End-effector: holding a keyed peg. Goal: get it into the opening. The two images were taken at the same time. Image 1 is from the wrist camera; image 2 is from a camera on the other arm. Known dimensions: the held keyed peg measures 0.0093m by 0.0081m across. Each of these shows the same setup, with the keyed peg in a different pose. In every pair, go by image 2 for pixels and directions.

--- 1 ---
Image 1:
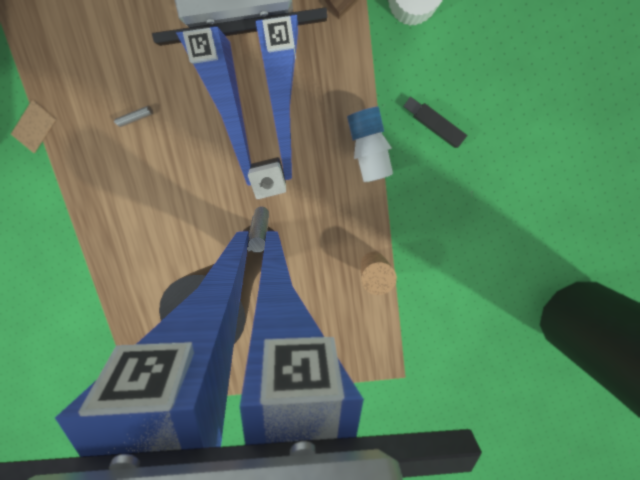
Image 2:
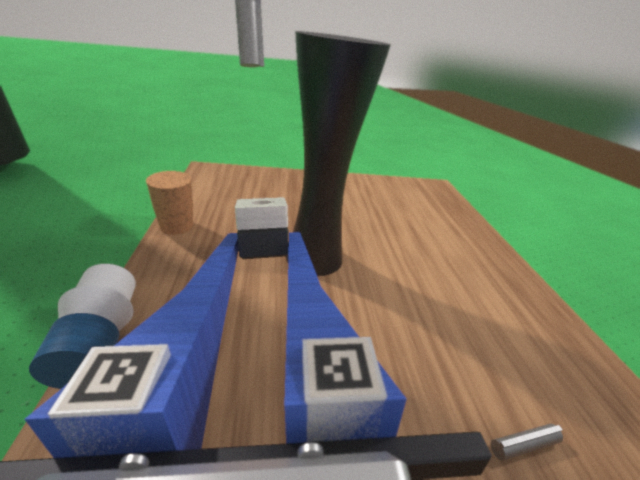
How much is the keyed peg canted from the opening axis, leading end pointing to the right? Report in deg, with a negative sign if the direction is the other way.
0

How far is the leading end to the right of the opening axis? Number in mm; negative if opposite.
-0.7

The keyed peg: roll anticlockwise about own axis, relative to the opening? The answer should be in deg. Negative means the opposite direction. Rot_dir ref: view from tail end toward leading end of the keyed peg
14

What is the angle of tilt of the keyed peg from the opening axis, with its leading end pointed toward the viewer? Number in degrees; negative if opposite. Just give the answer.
0

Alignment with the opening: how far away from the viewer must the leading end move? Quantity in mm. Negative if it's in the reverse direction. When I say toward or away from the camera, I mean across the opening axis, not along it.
3.7
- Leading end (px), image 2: [250, 65]

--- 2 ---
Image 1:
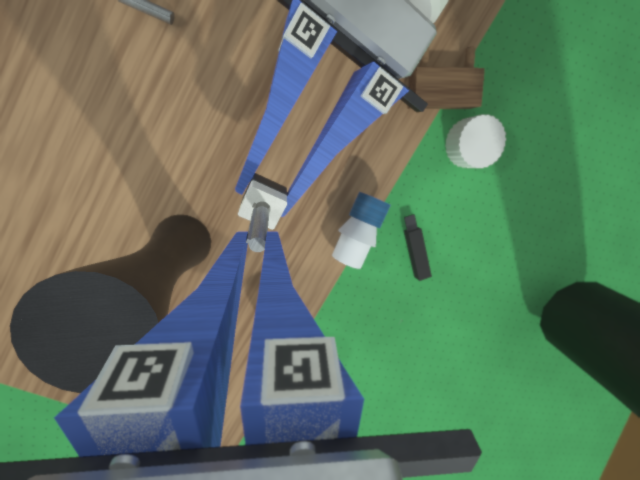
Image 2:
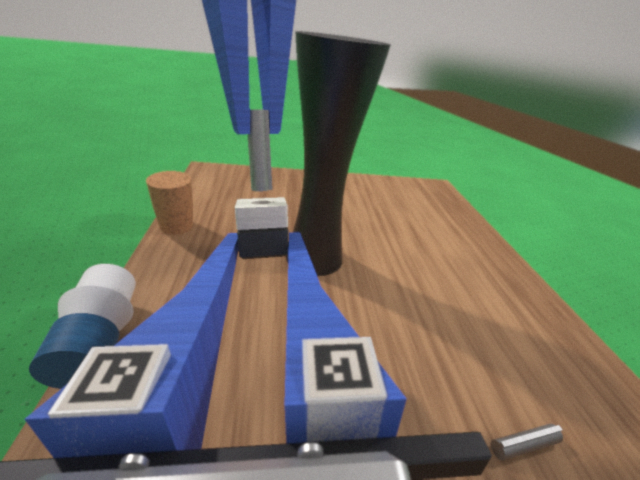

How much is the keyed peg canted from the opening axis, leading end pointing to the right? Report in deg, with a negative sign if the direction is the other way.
0

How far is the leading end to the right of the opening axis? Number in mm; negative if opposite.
0.0

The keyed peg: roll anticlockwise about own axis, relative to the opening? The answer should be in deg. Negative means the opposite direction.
0

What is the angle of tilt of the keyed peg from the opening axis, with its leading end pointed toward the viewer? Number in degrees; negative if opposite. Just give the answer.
0

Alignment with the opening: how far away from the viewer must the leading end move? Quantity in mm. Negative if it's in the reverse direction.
0.2
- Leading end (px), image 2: [260, 189]
